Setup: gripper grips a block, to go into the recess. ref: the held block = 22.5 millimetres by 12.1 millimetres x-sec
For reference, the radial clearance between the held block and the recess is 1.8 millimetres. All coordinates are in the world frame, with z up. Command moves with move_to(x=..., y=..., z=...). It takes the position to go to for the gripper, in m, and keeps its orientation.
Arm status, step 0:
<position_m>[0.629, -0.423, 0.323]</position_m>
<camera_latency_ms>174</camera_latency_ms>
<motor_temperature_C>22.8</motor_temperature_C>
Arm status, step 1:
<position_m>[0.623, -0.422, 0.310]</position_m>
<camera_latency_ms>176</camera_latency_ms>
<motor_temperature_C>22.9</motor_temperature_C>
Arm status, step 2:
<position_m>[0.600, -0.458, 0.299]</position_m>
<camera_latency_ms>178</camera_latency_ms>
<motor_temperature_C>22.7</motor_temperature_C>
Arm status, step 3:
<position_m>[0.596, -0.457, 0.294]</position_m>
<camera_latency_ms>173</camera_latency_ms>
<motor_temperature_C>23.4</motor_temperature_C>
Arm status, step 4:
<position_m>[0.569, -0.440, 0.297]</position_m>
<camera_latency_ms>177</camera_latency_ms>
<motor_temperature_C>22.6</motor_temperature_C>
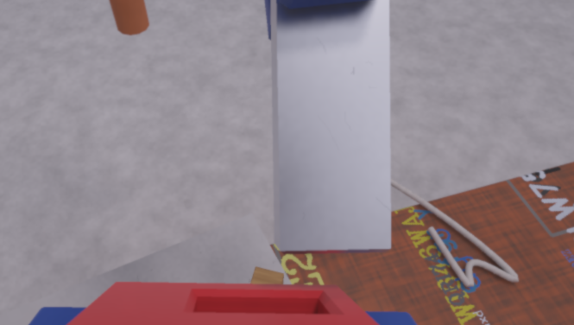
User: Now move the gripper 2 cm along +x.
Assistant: move_to(x=0.589, y=-0.440, z=0.297)
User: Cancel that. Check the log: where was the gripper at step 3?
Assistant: [0.596, -0.457, 0.294]
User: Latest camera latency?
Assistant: 177 ms
